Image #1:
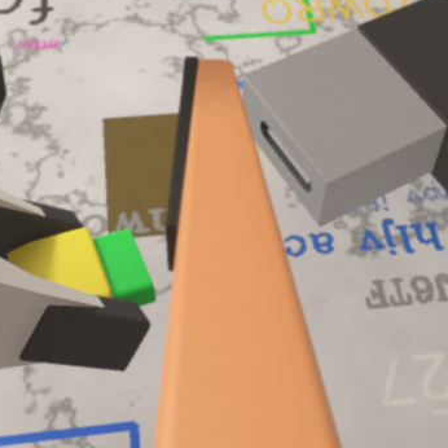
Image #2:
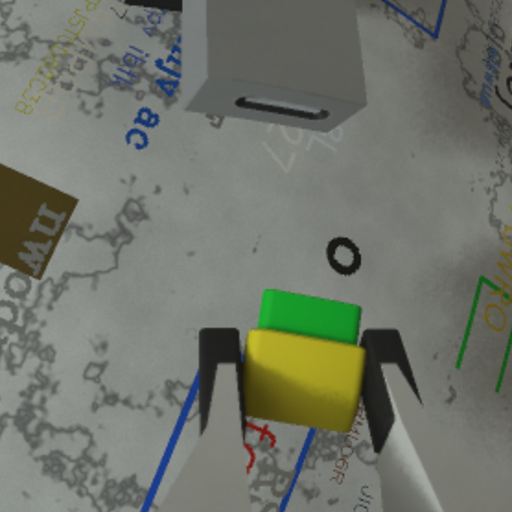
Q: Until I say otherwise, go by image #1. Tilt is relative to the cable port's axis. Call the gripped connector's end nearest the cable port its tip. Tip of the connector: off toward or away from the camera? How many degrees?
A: Toward, 5°

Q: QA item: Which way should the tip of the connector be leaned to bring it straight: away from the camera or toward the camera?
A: The tip should be leaned 5° away from the camera.

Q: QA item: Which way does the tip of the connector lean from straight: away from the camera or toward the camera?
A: The tip leans 5° toward the camera.

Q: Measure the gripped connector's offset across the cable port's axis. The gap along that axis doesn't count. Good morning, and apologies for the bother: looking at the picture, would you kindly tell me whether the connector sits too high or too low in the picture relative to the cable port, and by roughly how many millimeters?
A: Too low, by 9.3 mm

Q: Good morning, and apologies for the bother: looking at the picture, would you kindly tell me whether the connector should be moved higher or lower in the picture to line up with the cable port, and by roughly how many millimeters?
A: Higher, by 9.3 mm

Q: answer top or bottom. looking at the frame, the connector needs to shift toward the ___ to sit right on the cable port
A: top

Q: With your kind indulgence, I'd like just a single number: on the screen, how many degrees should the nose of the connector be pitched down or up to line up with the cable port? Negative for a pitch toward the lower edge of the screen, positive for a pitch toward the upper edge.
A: +9°

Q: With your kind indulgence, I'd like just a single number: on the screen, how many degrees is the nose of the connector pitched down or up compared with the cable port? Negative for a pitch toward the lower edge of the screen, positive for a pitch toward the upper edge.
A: -9°
